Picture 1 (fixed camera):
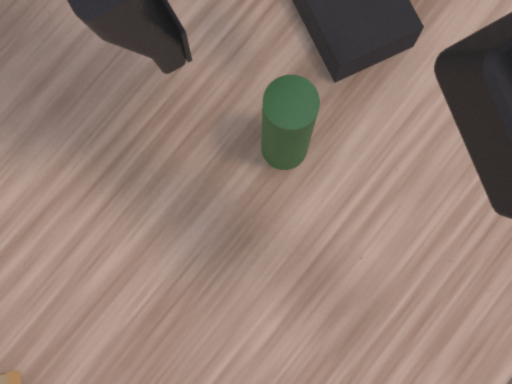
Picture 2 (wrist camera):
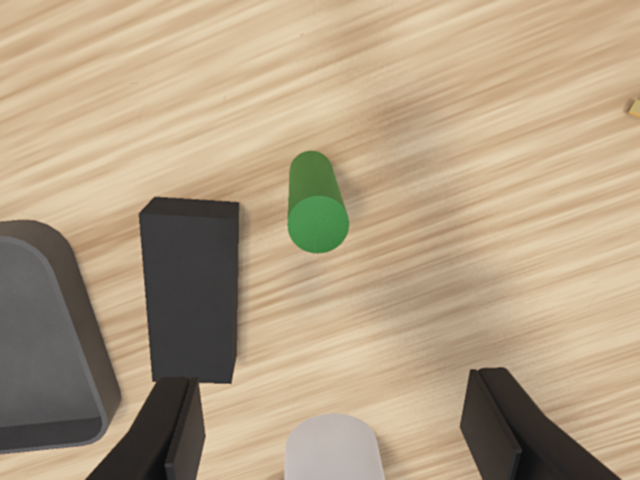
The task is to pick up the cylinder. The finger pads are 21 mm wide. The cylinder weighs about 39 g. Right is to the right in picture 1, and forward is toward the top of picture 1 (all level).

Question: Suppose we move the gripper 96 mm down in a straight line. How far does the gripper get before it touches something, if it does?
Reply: All the way
